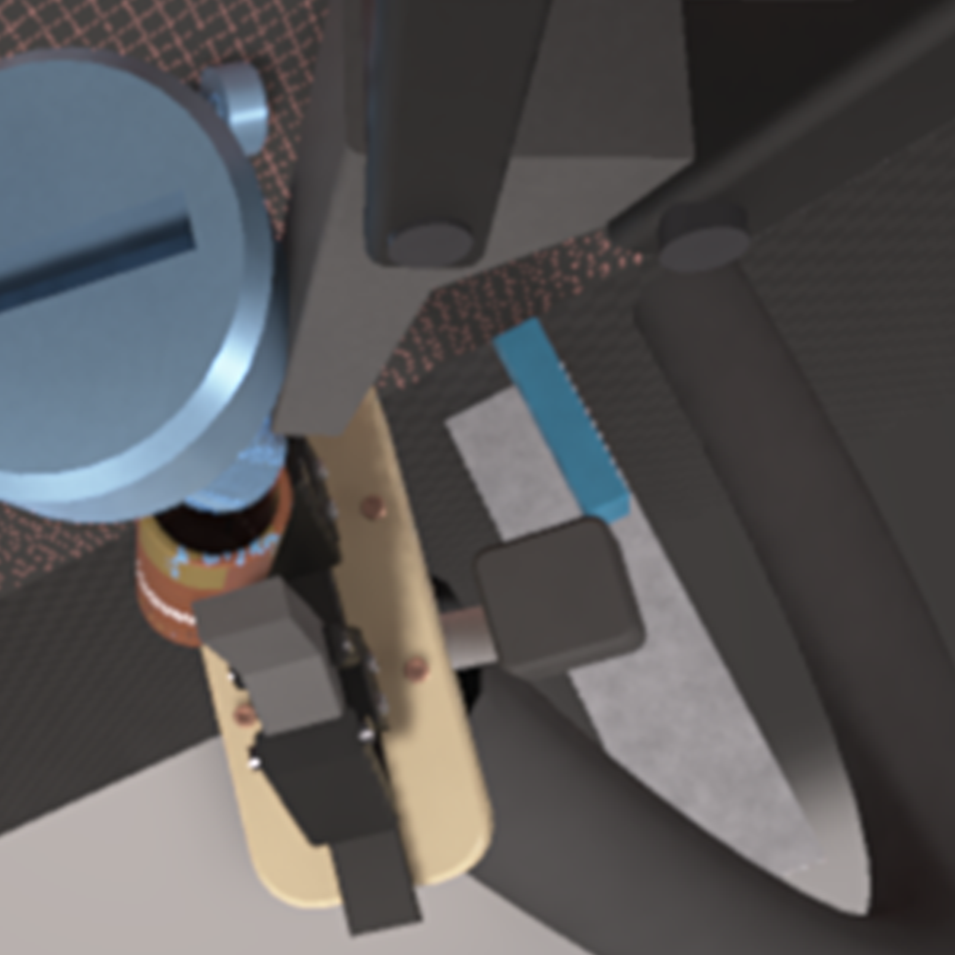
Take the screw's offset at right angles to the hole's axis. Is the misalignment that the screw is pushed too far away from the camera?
Yes

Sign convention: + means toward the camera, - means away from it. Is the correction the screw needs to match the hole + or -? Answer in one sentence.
The correction is +.

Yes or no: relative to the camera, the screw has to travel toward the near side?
Yes

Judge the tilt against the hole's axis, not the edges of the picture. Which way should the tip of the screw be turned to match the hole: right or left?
Left

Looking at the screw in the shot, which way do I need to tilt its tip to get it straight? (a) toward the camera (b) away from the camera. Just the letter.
a

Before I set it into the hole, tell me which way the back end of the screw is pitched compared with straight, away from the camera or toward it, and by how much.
Toward the camera by 15°

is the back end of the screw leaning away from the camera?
no
